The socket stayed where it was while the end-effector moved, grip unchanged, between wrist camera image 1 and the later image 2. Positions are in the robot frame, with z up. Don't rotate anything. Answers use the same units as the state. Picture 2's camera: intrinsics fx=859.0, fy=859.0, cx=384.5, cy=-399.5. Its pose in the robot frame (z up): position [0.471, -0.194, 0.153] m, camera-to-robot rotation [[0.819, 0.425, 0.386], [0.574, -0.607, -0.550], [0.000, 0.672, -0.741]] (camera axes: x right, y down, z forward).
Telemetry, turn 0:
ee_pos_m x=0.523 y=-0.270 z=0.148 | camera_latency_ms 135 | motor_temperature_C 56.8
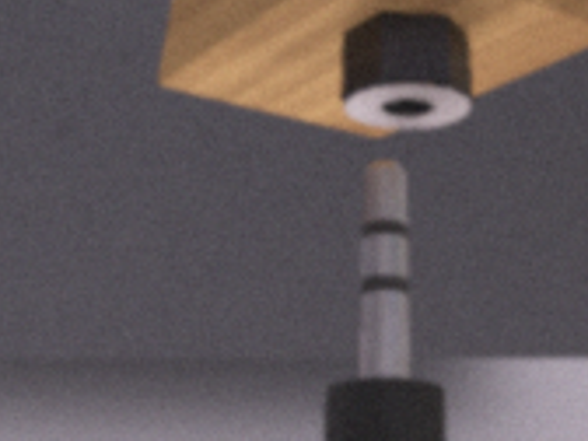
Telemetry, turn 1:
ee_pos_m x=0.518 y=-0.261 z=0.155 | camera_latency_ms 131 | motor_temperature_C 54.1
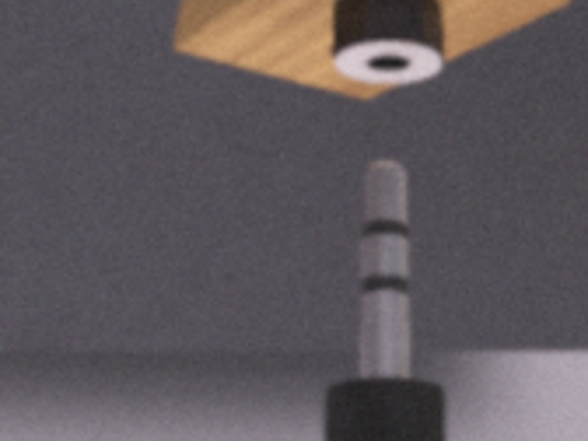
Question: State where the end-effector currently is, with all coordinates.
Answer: x=0.518 y=-0.261 z=0.155
